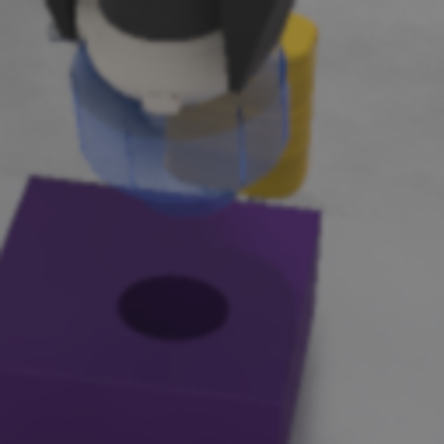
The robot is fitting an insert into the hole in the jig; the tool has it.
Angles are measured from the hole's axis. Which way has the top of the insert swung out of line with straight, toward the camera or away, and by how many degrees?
Toward the camera, 9°

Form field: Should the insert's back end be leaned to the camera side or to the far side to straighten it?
The back end should be leaned 9° to the far side.

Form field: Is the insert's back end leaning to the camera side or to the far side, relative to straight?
The back end leans 9° to the camera side.

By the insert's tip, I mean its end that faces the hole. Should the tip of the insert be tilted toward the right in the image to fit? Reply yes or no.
no

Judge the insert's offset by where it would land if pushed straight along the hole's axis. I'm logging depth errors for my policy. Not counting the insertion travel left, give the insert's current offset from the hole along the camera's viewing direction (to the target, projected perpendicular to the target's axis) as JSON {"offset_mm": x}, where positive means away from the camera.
{"offset_mm": 5.5}

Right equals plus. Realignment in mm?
-2.9 mm

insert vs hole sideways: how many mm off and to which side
2.9 mm, right

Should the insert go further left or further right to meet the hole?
left
